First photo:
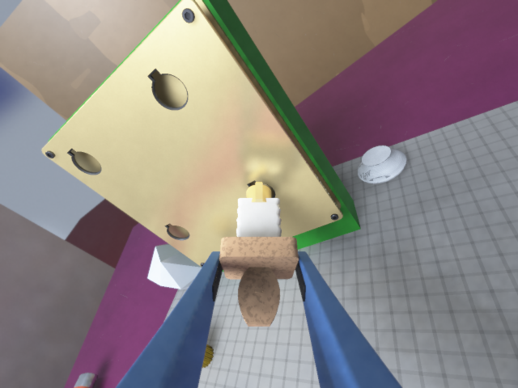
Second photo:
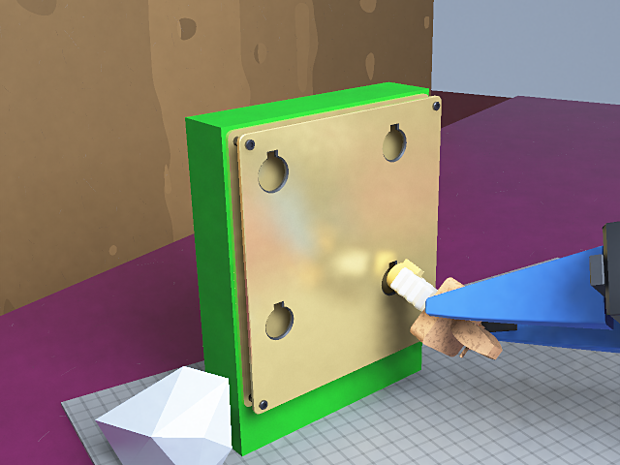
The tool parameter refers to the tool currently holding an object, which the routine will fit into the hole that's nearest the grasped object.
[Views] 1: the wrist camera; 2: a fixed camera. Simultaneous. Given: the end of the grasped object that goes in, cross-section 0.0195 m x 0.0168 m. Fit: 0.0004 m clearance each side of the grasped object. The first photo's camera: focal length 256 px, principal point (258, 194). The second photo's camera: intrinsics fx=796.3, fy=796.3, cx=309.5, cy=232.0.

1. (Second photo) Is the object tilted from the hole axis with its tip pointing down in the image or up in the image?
Up
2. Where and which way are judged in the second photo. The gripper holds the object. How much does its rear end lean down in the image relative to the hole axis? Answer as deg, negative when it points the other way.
13
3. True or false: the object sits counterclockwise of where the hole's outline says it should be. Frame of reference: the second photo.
False.
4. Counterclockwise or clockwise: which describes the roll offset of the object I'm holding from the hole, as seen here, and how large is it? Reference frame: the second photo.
Clockwise, 36°.
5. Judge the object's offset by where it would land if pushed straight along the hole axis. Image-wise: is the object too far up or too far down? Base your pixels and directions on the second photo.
Too far up
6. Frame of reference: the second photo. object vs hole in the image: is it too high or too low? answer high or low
high
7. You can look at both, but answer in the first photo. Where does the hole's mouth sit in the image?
(261, 194)
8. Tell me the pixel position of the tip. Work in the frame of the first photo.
(258, 191)
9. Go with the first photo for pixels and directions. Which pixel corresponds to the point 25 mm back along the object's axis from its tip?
(258, 224)
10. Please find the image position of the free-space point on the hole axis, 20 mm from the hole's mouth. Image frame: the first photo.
(258, 215)
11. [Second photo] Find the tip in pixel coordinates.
(396, 274)
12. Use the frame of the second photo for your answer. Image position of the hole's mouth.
(393, 280)
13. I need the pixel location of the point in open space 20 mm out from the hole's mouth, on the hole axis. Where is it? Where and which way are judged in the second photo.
(417, 290)
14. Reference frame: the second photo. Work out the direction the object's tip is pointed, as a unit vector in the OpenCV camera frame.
[-0.57, -0.48, 0.67]
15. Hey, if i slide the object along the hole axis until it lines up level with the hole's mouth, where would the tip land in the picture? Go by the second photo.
(394, 273)
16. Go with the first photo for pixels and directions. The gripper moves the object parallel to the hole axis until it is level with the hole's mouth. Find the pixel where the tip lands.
(259, 189)
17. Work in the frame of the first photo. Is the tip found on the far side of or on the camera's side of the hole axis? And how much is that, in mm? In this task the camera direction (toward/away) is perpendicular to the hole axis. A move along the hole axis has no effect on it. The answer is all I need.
3.9 mm to the camera's side
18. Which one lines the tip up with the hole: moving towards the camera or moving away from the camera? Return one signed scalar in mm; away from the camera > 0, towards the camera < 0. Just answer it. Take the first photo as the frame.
3.9
